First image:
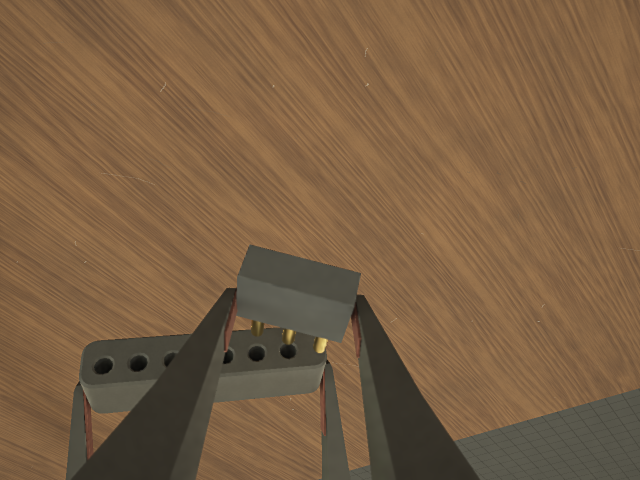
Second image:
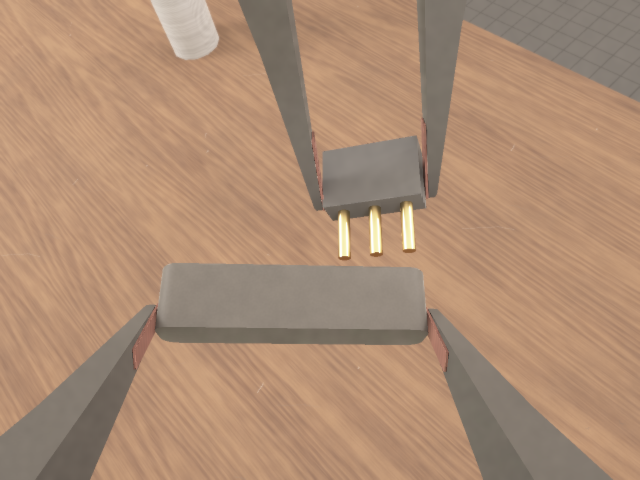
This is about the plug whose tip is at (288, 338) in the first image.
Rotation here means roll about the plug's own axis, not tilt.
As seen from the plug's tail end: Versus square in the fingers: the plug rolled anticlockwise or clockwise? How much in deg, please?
11° clockwise

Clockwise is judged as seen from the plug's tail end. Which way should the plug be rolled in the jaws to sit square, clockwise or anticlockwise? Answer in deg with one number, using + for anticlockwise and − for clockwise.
11

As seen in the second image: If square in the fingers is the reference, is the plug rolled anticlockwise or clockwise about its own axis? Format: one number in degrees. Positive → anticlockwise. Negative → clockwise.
11
